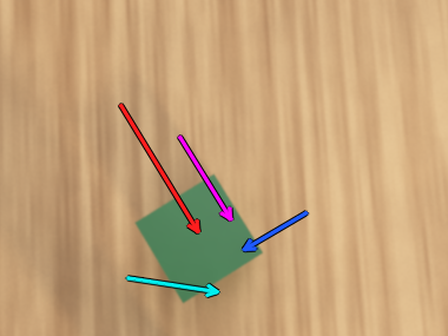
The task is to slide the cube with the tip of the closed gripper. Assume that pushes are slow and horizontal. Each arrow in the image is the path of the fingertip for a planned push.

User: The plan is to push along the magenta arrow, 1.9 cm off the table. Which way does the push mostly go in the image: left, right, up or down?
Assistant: down

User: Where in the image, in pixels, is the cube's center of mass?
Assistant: [201, 237]

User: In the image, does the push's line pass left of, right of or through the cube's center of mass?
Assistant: Right of it

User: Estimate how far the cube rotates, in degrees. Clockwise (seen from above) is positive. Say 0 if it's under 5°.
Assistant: 47
